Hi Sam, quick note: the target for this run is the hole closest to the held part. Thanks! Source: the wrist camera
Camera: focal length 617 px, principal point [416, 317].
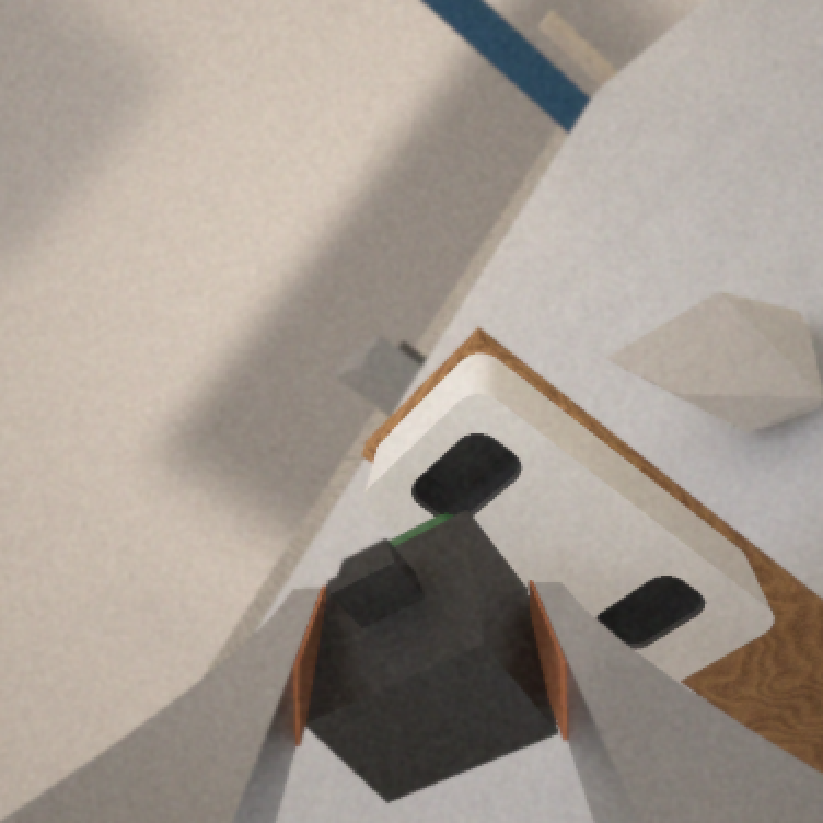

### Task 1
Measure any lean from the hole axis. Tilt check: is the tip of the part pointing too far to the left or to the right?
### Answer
left
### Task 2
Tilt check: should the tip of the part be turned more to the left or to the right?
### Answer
right
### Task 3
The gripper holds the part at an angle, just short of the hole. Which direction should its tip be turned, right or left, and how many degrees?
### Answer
Right, 7 degrees
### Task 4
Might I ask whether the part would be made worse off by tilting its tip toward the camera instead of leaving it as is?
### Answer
No
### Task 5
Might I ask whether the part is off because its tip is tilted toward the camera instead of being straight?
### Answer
No
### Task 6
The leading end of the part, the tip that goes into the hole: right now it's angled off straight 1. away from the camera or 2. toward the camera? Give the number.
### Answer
1
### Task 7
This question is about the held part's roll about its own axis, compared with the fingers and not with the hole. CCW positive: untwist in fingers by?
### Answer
-31°
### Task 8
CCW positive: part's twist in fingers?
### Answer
+31°
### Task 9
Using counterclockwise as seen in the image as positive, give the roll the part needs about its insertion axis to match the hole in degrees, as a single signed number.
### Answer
19
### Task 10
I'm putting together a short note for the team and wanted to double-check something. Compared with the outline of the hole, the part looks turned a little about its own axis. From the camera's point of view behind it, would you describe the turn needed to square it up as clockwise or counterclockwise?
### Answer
Counterclockwise
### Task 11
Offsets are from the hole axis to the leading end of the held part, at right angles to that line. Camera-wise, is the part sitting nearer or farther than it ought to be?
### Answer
farther
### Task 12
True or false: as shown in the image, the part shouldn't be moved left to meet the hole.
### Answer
True
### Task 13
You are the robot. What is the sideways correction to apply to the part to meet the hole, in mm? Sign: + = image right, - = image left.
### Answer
+5.6 mm
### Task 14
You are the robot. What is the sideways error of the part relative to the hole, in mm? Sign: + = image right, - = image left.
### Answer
-5.6 mm
